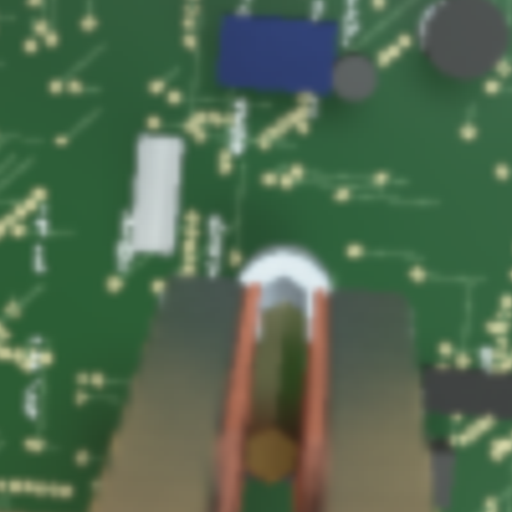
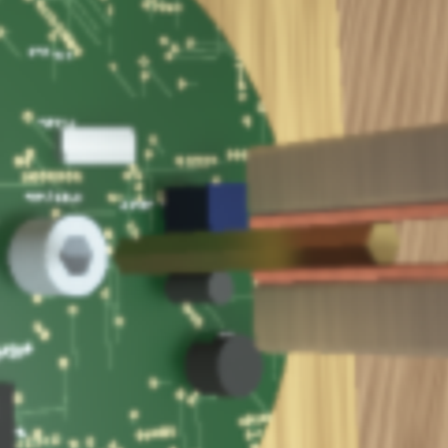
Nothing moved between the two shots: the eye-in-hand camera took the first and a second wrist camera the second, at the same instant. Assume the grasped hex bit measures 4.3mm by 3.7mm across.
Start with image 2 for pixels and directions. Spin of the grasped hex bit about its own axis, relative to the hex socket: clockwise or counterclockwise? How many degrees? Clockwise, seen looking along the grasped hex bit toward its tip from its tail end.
0°

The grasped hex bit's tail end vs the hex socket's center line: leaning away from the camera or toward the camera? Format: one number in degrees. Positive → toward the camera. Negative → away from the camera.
5

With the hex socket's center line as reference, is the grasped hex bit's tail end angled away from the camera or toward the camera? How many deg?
Toward, 5°
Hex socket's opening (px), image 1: [282, 301]
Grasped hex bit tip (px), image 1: [284, 324]
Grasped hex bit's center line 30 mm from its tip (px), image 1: [274, 431]
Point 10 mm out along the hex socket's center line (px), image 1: [281, 320]
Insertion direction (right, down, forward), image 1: [0.06, -0.19, 0.98]
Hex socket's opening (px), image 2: [76, 255]
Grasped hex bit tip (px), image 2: [127, 255]
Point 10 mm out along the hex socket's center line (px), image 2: [140, 252]
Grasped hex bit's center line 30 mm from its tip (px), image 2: [337, 245]
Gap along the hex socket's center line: 9 mm
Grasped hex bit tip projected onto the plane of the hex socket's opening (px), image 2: [73, 258]
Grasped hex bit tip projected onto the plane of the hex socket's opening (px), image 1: [285, 308]

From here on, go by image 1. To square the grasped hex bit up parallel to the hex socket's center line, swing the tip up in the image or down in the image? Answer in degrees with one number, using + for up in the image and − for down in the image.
-5

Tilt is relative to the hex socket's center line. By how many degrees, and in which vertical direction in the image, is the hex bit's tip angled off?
5° up
